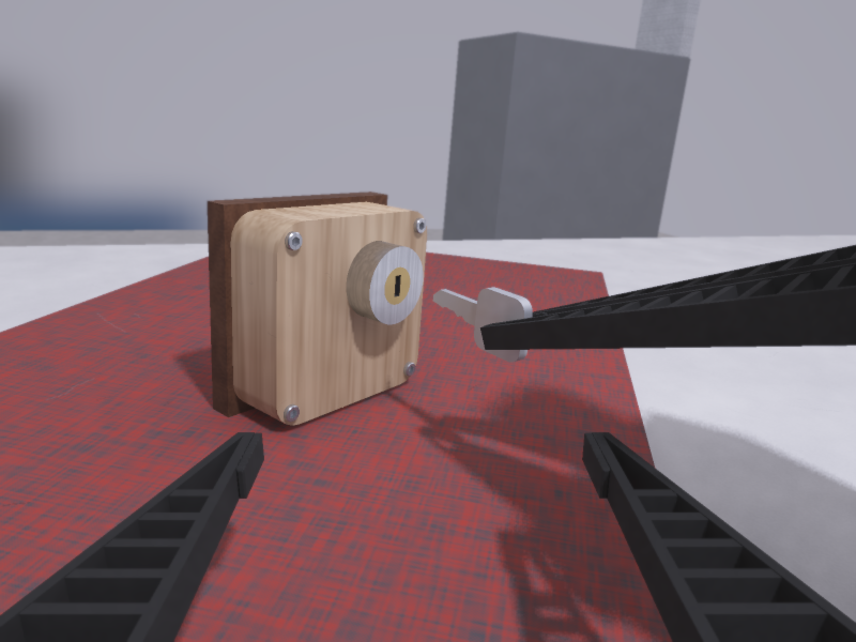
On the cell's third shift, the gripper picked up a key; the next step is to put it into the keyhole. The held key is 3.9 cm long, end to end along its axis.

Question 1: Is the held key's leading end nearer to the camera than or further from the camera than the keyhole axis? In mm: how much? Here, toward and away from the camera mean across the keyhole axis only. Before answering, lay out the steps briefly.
Tip at (435, 297), keyhole at (397, 286)
Gap along the axis ≈ 16.4 mm
Pushed straight in, it lands at (397, 286)
Its miss has a component of 0.2 px further from the camera
Scale that way ≈ 1.91 px/mm
Offset = 0.2 / 1.91 = 0.1 mm
So: Further, 0.1 mm

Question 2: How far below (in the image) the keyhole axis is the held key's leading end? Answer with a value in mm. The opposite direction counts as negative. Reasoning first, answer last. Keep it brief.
Tip at (435, 297), keyhole at (397, 286)
Gap along the axis ≈ 16.4 mm
Pushed straight in, it lands at (397, 286)
Its miss has a component of 0.2 px toward the bottom of the picture
Scale that way ≈ 3.0 px/mm
Offset = 0.2 / 3.0 = 0.1 mm
So: 0.1

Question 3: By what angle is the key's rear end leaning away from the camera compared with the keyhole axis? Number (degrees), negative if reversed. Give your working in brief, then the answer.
Tip at (435, 297)
20 mm back along its center line: (479, 314)
If it were straight, that would be at (487, 312)
The difference has a component of 6.6 px nearer to the camera
At about 1.76 px/mm, that's 6.6 / 1.76 = 3.8 mm
Its rear end leans asin(3.8 / 20) = 11° that way, so its tip points further from the camera
So: -11
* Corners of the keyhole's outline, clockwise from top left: (395, 275), (400, 274), (399, 295), (394, 297)
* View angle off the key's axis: 43 degrees
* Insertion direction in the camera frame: [-0.77, -0.25, 0.59]
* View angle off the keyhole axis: 51 degrees
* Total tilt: 12 degrees
